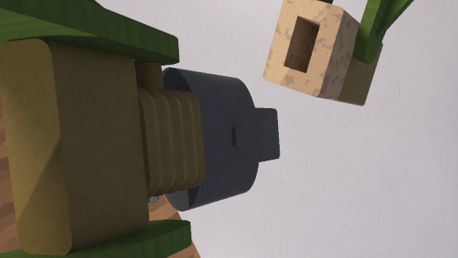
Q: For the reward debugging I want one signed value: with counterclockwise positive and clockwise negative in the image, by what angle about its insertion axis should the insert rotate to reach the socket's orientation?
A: -20.7°
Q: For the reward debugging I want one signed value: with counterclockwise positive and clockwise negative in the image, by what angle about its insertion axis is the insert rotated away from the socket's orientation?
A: 20.7°
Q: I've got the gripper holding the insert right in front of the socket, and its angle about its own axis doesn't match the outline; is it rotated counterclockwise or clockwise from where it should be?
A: It's rotated 20.7° counterclockwise from where it should be.
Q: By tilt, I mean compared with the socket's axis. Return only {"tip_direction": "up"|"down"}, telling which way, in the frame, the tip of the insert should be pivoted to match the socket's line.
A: {"tip_direction": "down"}
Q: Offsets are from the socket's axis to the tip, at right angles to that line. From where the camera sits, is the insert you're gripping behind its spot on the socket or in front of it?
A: Behind
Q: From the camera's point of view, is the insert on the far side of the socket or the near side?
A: The far side
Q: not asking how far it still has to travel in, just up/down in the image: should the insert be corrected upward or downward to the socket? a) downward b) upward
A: b
